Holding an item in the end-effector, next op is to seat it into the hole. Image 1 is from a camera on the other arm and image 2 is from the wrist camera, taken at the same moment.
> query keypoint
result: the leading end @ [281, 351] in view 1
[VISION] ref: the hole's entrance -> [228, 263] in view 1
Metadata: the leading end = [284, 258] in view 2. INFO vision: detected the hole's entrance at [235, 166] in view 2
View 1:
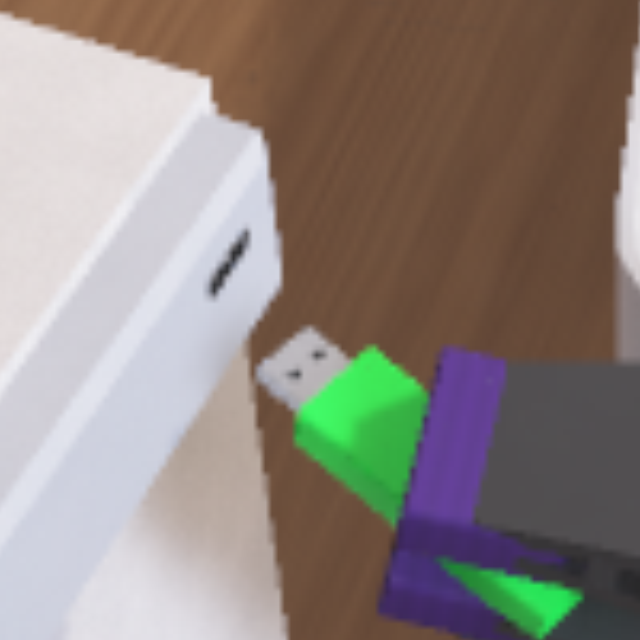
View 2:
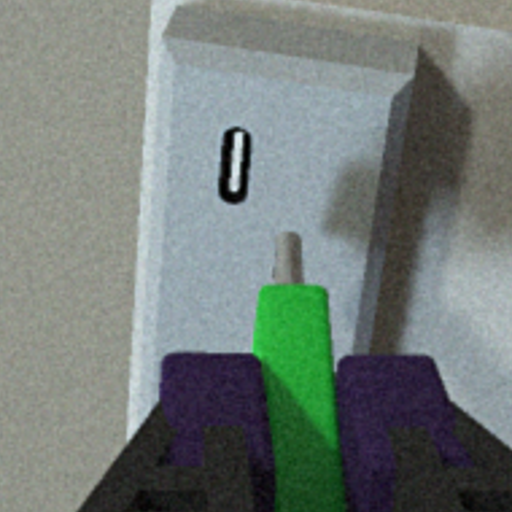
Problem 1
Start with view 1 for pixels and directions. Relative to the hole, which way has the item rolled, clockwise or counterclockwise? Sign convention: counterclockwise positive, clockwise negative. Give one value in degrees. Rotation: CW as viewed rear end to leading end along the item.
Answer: 0

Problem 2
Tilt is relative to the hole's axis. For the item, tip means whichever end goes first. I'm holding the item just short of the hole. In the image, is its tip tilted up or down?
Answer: Up

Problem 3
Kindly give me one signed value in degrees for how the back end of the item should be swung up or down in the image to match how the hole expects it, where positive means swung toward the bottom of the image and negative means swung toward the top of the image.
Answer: -20°

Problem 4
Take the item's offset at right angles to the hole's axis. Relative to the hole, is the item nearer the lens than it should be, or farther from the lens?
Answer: Farther

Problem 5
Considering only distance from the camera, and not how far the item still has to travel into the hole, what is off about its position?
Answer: It is too far from the camera
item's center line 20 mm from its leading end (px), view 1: [425, 470]
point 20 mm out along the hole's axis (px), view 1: [402, 320]
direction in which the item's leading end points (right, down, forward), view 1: [-0.76, -0.58, 0.28]
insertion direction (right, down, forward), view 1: [-0.92, -0.27, 0.27]
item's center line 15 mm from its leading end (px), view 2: [292, 402]
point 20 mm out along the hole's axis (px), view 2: [192, 293]
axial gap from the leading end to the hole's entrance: 7.7 mm
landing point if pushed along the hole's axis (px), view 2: [295, 211]
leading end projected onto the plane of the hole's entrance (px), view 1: [216, 329]
